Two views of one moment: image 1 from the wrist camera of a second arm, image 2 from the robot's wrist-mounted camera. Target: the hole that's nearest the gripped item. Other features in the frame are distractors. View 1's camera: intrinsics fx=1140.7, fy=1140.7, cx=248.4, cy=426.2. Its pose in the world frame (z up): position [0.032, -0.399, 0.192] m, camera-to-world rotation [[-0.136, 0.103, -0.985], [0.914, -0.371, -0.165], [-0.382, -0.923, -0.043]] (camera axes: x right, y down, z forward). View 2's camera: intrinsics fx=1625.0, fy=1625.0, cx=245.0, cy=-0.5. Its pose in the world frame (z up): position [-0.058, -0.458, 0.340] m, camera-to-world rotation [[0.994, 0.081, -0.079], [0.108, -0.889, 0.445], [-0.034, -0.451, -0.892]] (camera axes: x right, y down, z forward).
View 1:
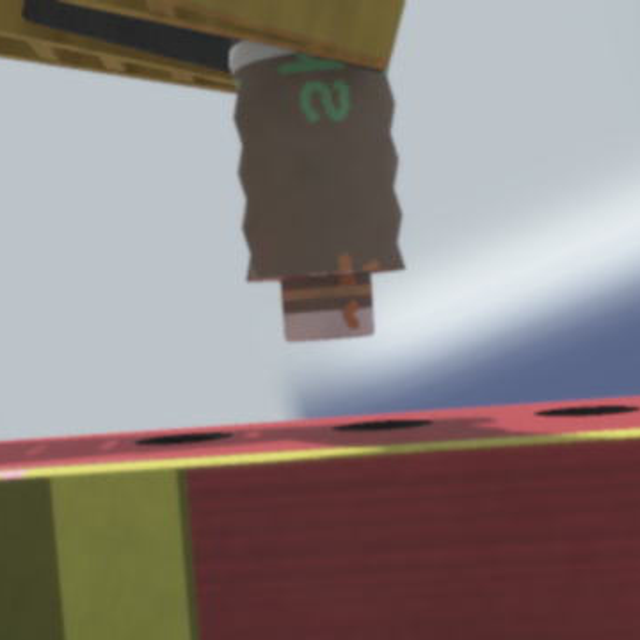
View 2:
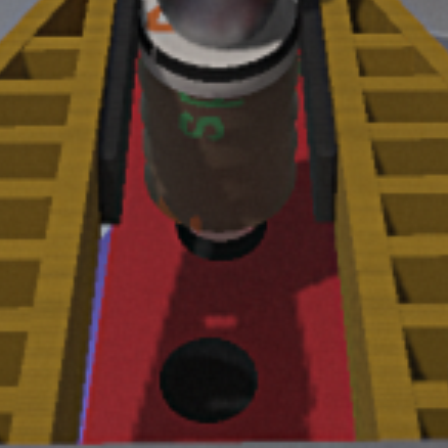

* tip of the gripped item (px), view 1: [329, 338]
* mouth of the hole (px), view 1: [382, 425]
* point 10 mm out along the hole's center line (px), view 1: [375, 314]
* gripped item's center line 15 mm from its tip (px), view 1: [318, 169]
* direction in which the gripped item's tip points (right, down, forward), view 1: [0.08, 0.99, 0.09]
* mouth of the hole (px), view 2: [221, 224]
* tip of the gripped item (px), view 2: [220, 208]
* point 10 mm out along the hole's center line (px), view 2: [220, 161]
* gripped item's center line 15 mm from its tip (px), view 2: [219, 105]
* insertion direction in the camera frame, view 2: [0.00, 0.71, 0.71]
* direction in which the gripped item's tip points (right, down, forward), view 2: [0.00, 0.71, 0.71]
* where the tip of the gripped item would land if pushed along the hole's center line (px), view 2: [221, 258]
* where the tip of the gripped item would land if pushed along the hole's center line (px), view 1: [336, 428]

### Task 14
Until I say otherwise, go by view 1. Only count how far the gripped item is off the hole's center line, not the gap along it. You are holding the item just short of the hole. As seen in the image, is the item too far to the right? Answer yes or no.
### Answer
No
